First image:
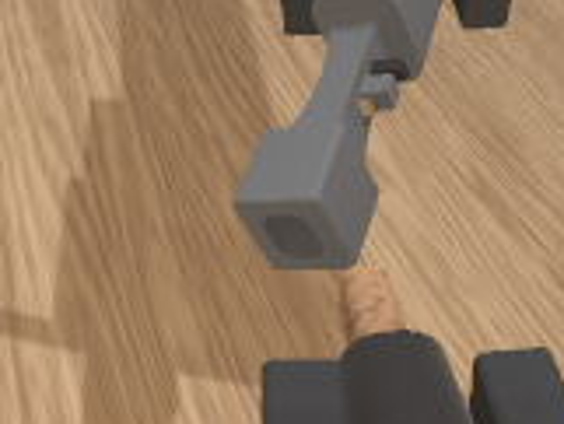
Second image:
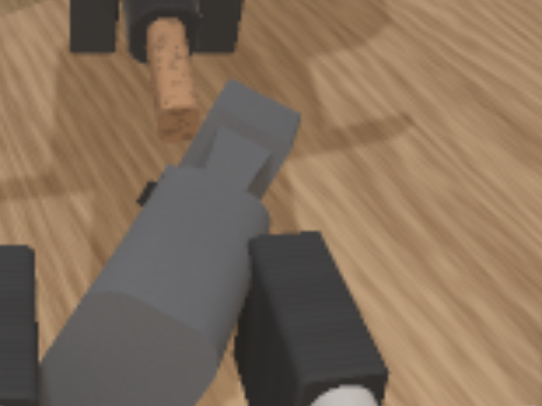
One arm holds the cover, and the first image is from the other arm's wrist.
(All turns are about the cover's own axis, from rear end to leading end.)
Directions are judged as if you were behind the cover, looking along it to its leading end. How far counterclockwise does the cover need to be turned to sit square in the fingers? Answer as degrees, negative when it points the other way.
+25.5

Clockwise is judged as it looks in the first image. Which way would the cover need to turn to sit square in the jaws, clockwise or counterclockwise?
Clockwise

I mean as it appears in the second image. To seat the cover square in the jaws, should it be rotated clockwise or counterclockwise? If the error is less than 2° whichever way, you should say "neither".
Counterclockwise

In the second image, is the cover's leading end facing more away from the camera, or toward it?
Away
